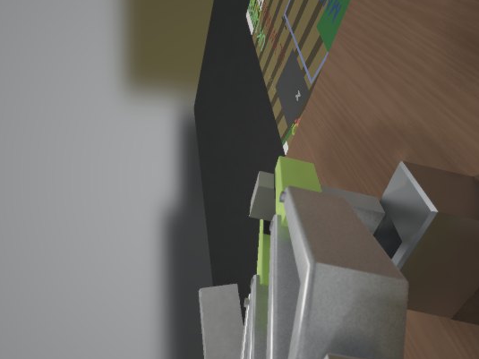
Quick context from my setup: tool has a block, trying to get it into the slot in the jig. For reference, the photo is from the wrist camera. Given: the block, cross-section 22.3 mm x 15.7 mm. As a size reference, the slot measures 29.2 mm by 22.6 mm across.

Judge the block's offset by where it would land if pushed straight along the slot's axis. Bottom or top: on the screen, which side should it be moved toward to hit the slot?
bottom
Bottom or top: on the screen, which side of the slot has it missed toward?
top
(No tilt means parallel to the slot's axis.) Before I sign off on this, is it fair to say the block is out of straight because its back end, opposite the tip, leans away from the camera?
No
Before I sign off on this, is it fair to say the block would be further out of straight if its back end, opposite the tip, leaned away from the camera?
No
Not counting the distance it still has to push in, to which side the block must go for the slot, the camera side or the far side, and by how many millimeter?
To the camera side, 16.6 mm.
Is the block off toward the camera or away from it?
away
